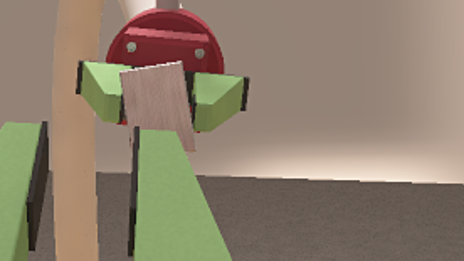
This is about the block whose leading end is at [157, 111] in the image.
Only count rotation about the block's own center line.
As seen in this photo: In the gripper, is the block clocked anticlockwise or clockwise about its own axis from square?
anticlockwise
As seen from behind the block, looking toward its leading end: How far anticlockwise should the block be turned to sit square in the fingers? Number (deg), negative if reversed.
14.7
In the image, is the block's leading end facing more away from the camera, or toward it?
toward
